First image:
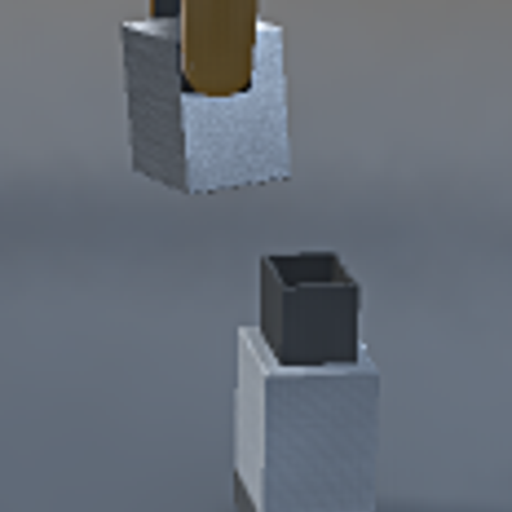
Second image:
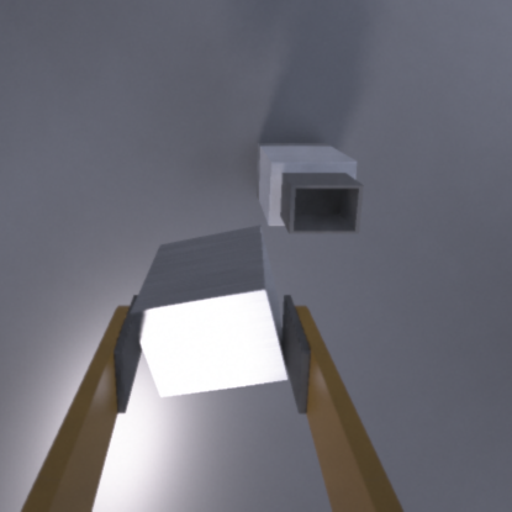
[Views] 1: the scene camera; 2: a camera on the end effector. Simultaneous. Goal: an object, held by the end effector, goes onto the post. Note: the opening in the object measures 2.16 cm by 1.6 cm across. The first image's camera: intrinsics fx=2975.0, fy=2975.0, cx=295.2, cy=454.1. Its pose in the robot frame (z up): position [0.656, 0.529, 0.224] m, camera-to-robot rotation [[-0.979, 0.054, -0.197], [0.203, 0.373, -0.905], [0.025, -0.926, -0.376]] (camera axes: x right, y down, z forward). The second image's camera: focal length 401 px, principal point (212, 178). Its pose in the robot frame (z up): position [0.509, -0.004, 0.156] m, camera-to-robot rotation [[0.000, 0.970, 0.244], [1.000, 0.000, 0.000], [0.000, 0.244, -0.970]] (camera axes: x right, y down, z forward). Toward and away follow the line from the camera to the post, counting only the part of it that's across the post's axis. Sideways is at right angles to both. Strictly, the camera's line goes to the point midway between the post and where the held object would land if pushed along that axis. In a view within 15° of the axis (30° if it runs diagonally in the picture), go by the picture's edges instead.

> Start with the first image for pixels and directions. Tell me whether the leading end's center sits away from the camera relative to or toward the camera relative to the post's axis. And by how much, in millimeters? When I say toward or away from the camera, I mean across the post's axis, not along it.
Away, 26 mm
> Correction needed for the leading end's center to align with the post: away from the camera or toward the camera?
Toward
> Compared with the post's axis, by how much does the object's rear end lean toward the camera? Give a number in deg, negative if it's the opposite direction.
-4
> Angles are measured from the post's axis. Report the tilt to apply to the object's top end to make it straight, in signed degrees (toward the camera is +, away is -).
+4°
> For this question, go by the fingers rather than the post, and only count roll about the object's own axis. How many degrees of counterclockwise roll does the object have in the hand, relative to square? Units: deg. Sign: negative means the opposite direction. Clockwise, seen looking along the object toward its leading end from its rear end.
+15
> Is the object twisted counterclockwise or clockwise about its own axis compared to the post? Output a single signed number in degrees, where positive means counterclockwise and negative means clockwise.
+14
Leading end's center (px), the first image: (211, 174)
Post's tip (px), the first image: (309, 269)
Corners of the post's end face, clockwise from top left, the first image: (261, 254), (335, 251), (359, 285), (282, 288)
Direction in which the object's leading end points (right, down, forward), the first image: [0.07, 0.95, 0.31]
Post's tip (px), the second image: (325, 210)
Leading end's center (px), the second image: (219, 269)
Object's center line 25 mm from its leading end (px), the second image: (211, 335)
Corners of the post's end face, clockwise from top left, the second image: (291, 185), (363, 185), (359, 233), (289, 233)
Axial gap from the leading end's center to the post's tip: 10 mm
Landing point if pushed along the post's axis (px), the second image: (218, 253)
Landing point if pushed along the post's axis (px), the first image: (210, 223)
